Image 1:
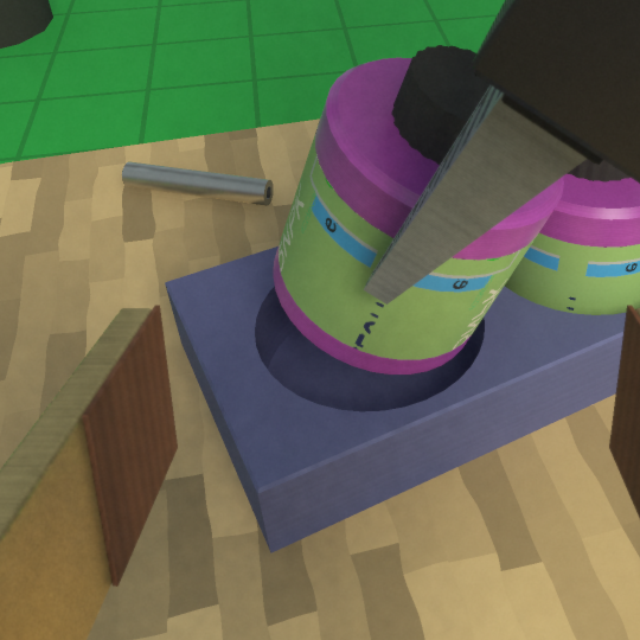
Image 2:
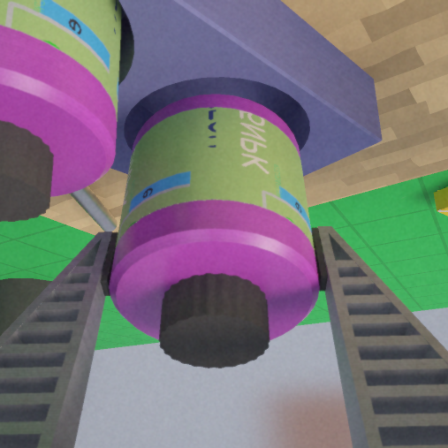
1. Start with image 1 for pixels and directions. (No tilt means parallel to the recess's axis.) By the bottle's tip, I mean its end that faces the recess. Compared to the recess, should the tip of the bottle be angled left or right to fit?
Right.
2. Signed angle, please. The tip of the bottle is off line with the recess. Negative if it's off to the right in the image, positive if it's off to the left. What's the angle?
19°
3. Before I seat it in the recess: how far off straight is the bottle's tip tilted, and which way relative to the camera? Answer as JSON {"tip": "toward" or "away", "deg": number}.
{"tip": "away", "deg": 7}
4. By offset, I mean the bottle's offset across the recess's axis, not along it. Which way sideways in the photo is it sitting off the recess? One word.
right
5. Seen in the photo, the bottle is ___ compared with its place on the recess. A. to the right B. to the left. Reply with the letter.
A
